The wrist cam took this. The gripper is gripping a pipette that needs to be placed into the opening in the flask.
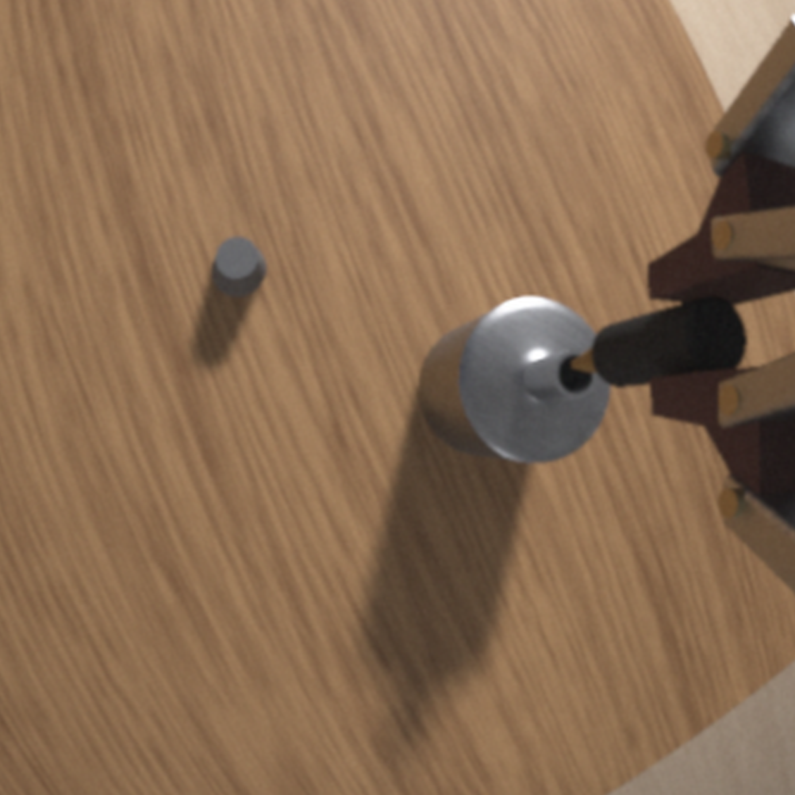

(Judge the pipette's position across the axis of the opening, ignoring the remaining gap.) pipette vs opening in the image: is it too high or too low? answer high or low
high

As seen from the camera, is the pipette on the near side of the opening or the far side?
near

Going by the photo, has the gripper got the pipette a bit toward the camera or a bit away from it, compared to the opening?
A bit toward the camera, 9.7 mm.

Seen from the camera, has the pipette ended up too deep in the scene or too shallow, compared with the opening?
Too shallow
